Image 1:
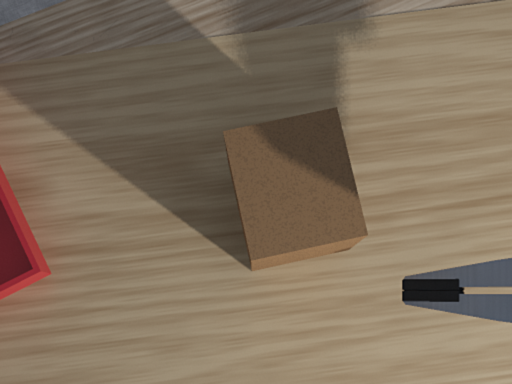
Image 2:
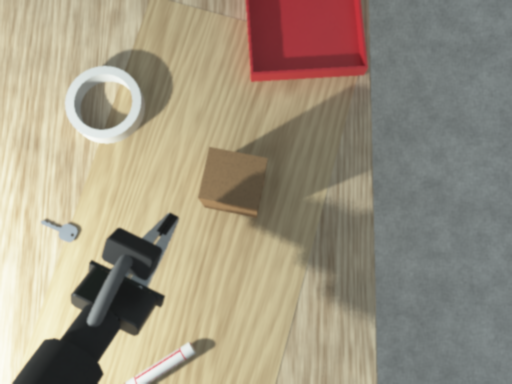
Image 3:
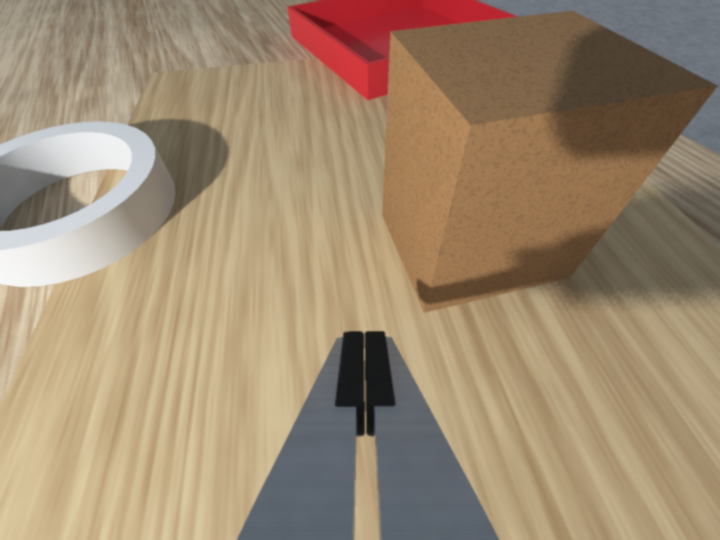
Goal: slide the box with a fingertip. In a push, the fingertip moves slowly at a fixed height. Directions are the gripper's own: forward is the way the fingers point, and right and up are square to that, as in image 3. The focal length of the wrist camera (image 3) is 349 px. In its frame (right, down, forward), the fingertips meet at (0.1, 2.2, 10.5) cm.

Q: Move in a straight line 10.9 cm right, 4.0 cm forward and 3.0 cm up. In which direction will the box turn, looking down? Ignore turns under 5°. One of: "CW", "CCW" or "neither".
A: neither
